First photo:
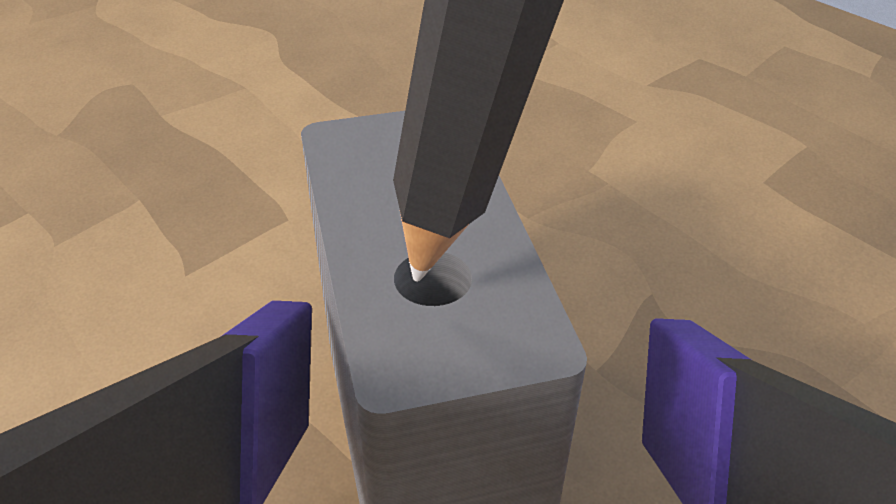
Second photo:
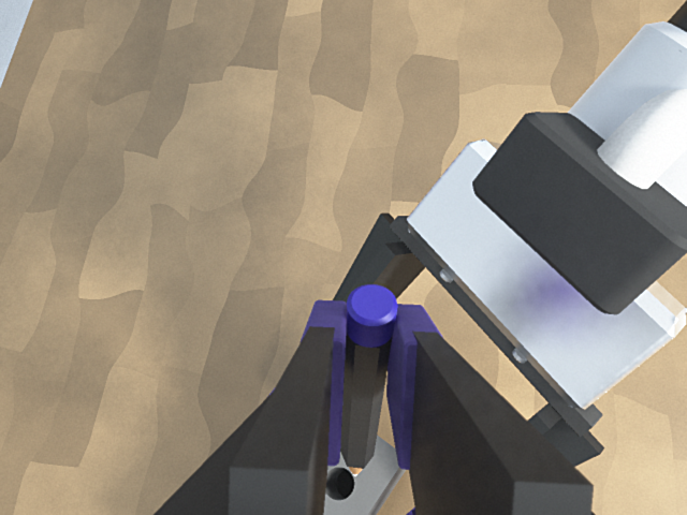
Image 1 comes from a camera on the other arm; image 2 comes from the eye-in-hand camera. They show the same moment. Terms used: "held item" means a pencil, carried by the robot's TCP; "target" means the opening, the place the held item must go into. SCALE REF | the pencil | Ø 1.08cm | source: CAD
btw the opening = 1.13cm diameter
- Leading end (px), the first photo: (417, 277)
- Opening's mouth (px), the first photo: (433, 277)
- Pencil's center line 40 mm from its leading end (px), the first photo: (471, 76)
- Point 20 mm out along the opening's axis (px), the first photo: (432, 165)
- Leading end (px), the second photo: (354, 474)
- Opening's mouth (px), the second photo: (338, 483)
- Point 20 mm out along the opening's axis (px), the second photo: (330, 483)
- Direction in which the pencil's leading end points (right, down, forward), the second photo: [-0.02, 0.62, 0.78]
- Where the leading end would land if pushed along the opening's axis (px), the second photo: (357, 475)
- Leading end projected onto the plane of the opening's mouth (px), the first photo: (418, 312)

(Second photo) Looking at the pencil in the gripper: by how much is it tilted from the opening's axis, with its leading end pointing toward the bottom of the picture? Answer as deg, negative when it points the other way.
18

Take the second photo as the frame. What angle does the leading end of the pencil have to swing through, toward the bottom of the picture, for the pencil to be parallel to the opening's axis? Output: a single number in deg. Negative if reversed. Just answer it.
-18

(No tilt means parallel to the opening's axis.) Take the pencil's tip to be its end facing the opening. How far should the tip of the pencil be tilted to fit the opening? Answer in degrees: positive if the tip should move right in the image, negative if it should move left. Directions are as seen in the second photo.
+8°

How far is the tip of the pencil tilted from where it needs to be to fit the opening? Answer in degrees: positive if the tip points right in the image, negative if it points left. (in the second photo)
-8°

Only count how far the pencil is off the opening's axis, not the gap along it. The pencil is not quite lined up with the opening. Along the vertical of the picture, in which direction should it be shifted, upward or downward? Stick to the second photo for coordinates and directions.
Downward

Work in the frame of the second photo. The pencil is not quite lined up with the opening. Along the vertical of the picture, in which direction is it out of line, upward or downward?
Upward

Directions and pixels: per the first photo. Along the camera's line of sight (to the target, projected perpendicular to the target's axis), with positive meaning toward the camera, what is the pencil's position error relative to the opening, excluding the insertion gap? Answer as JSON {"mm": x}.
{"mm": 6.8}

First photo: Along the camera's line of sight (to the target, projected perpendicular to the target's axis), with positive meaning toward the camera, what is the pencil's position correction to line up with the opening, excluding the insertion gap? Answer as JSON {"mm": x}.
{"mm": -6.8}
